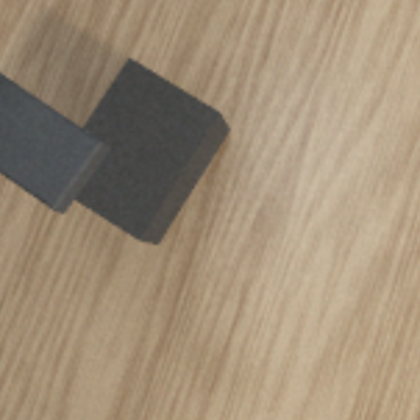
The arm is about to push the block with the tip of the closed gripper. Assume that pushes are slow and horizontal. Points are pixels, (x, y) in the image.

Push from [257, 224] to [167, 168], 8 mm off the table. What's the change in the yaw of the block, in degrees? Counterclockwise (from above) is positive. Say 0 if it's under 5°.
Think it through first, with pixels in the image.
In the image, it goes mostly left.
The center of mass is at [144, 154]. Projected to the push's height, it's at [149, 158].
The push's line passes through the center of mass.
Pushing left, through the center of mass, slides it with almost no turn.
Answer: 0
